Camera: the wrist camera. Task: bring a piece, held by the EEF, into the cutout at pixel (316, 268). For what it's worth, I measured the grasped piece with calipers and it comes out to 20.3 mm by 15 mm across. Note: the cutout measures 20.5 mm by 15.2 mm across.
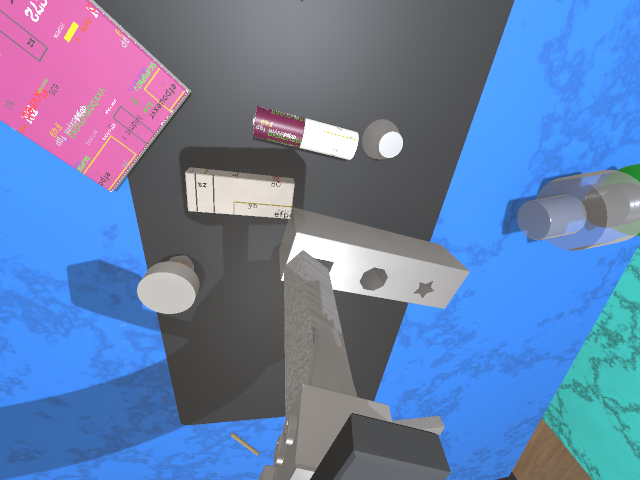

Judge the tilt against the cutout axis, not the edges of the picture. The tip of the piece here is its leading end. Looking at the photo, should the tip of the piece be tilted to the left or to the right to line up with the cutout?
To the left.
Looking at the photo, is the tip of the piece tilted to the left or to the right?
To the right.
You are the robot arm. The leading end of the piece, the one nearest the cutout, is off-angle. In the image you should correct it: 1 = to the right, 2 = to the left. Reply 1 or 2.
2
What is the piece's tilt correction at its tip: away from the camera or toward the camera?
The tip needs 4° away from the camera.
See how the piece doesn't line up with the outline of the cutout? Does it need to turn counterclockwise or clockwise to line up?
counterclockwise
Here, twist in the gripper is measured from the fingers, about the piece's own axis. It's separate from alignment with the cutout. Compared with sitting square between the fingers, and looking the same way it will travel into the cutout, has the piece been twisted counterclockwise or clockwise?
clockwise
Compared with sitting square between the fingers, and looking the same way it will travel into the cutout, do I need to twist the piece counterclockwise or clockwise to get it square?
counterclockwise
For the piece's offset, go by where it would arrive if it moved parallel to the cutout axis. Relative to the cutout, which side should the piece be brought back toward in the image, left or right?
Right
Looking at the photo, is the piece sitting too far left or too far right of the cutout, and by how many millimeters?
Too far left, 5.9 mm
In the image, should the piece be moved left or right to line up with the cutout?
Right
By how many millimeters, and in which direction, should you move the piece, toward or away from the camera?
21.6 mm away from the camera
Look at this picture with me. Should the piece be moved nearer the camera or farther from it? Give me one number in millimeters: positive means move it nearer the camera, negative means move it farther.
-21.6 mm
